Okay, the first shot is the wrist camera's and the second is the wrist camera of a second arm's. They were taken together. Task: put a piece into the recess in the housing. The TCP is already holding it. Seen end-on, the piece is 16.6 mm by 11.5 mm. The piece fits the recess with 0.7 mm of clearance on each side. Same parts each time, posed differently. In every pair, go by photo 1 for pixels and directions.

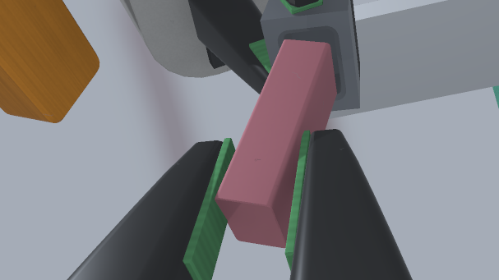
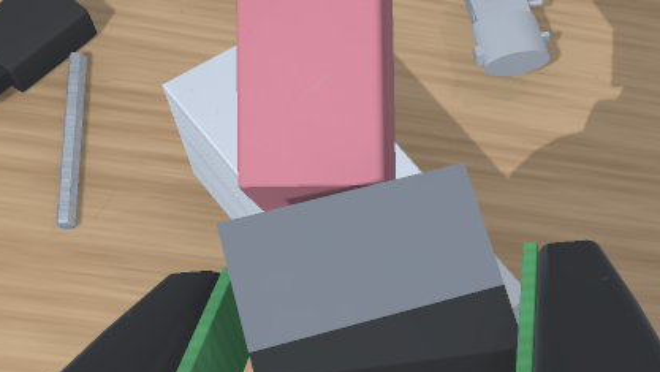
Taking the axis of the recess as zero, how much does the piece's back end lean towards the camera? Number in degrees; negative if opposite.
-19

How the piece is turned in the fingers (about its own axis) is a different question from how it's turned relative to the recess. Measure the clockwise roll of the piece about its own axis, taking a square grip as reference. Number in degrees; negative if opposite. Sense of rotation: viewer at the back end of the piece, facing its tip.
3

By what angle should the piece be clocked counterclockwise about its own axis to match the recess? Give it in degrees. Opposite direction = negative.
4
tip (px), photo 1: (311, 68)

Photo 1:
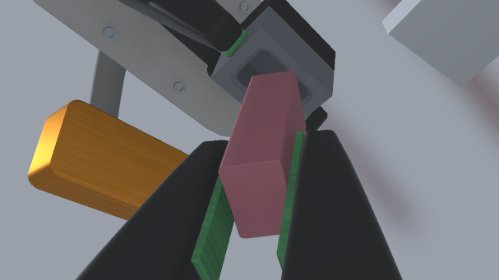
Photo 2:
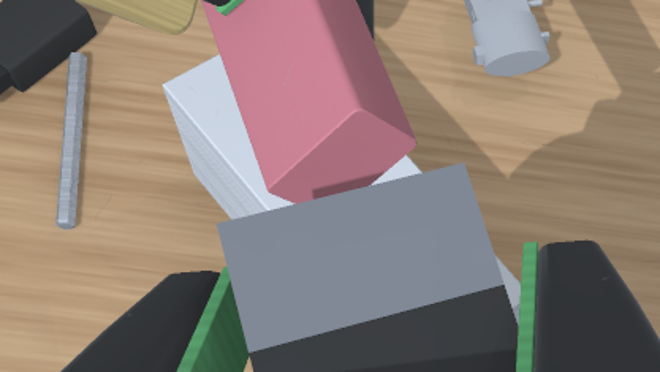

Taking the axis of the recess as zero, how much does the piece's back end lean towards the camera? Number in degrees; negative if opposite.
8

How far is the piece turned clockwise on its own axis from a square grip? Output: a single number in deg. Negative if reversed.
0

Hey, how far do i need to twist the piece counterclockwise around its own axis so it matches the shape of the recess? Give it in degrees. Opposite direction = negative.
35
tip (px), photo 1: (279, 103)
